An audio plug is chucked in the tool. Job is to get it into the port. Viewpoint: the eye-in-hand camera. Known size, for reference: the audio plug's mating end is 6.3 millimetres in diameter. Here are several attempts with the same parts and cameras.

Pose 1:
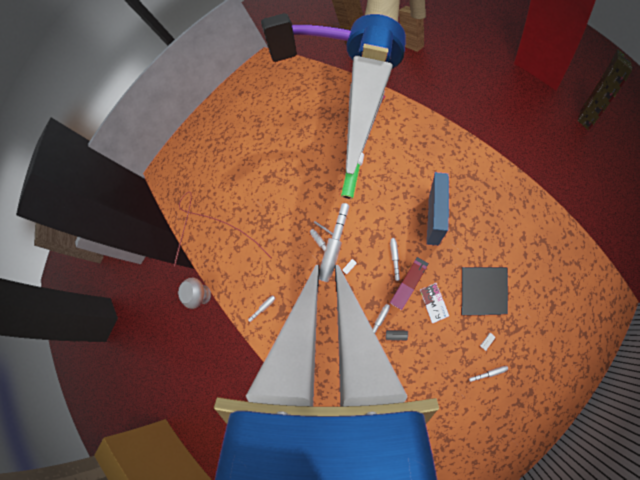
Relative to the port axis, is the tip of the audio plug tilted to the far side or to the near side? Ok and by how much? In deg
0 degrees
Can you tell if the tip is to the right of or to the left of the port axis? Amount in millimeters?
0.2 mm right
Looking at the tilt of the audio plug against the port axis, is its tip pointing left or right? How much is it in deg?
4 degrees right
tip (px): (345, 204)
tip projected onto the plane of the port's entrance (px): (348, 193)
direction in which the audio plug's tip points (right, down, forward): [0.28, -0.95, 0.12]

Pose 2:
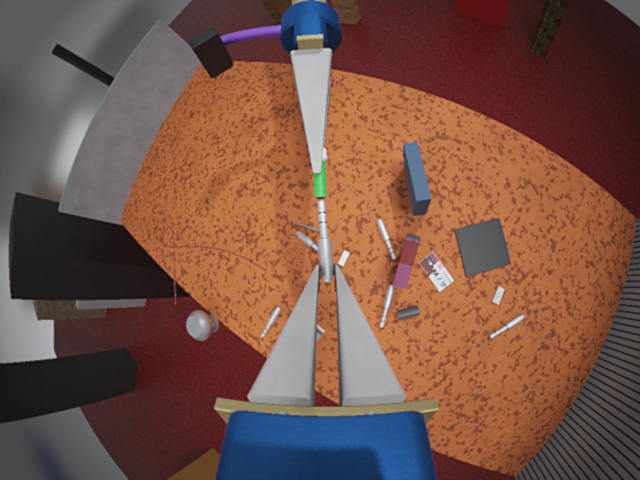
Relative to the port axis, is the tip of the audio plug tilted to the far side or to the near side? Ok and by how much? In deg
1 degree to the far side
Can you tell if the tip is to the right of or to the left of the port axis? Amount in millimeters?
0.2 mm right
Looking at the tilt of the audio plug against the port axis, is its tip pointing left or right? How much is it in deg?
2 degrees left
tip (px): (321, 201)
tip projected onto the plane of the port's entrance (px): (320, 196)
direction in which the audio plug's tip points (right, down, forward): [-0.09, -0.99, 0.09]

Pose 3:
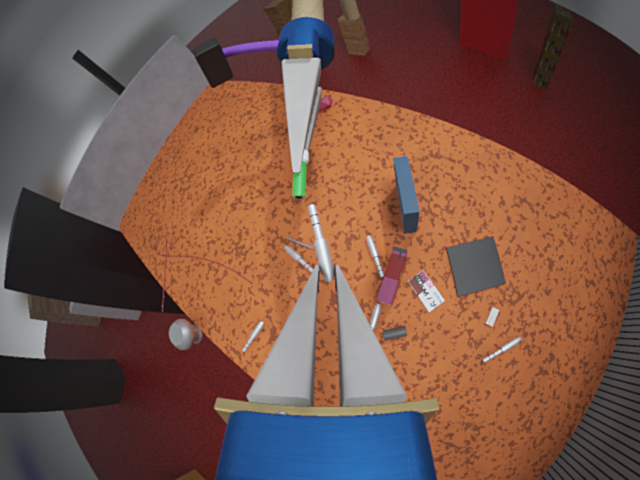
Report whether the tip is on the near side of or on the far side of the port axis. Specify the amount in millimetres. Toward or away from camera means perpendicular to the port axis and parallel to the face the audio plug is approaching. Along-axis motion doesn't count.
3.5 mm to the far side
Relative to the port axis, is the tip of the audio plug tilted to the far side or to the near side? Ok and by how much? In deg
2 degrees to the far side
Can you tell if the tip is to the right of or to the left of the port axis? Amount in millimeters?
10.1 mm right
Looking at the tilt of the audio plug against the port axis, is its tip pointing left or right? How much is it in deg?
14 degrees left
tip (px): (311, 205)
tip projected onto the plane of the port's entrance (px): (311, 199)
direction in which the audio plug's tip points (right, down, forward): [-0.24, -0.95, 0.22]

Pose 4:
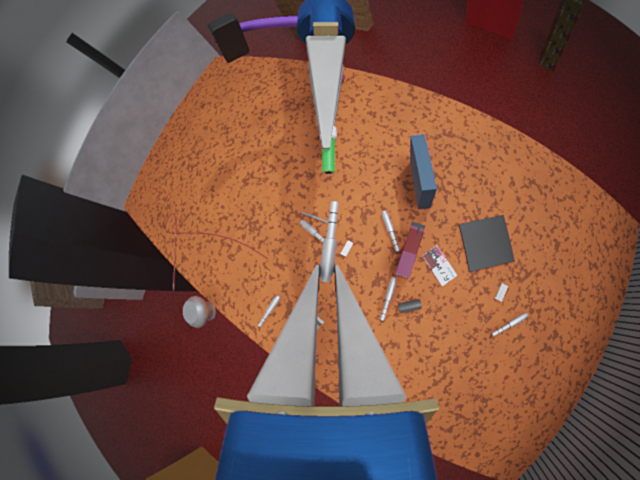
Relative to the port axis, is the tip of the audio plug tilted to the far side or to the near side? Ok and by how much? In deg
1 degree to the far side
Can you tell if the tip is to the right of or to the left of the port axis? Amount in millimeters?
4.7 mm right
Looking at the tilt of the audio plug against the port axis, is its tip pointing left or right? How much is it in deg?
7 degrees right
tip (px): (334, 202)
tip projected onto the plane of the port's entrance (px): (334, 172)
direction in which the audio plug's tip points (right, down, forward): [0.12, -0.99, 0.11]

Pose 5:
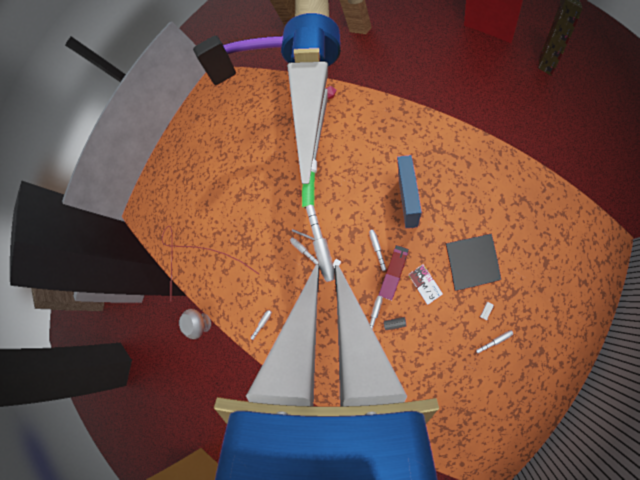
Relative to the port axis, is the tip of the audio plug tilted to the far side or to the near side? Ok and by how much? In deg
8 degrees to the far side
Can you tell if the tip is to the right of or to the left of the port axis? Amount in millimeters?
1.1 mm right
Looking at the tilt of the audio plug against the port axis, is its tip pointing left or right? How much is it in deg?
15 degrees left
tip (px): (309, 206)
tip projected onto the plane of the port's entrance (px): (309, 205)
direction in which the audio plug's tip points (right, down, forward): [-0.27, -0.94, 0.22]

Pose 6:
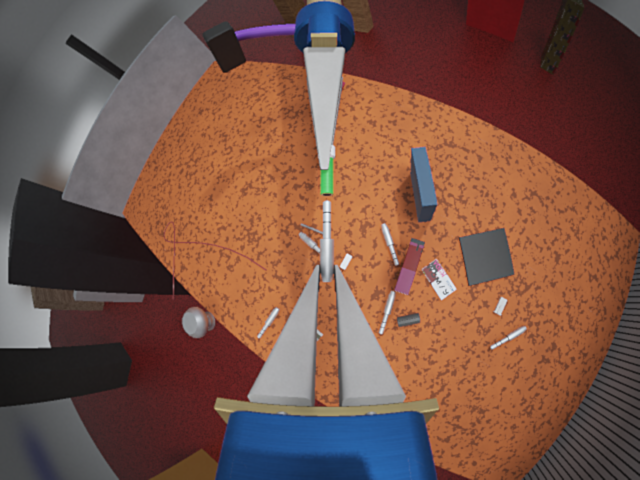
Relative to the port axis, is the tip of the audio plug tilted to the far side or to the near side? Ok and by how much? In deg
0 degrees
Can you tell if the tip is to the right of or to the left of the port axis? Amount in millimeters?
0.0 mm
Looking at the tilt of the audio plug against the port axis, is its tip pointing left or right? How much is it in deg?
0 degrees
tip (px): (327, 201)
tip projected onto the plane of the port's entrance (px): (326, 194)
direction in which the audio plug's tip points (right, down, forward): [0.00, -0.99, 0.11]

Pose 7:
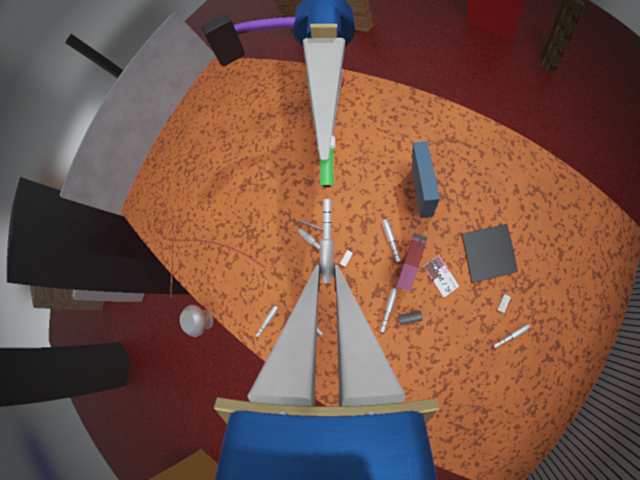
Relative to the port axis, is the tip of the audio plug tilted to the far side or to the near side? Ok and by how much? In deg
13 degrees to the near side
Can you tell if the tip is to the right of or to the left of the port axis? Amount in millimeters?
0.2 mm right
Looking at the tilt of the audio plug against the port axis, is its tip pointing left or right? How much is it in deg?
0 degrees
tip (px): (327, 199)
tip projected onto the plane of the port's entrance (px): (327, 184)
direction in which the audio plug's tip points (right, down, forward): [0.00, -0.99, -0.12]

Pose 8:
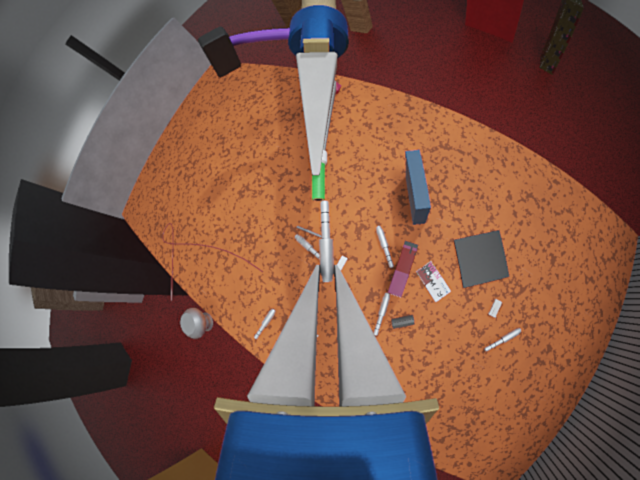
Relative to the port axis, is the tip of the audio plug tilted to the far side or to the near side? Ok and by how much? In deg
0 degrees
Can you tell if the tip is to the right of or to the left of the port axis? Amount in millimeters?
4.9 mm right
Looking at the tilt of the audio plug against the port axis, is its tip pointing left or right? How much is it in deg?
2 degrees left
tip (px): (324, 201)
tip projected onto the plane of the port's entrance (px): (324, 198)
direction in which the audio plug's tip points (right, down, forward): [-0.04, -0.99, 0.11]
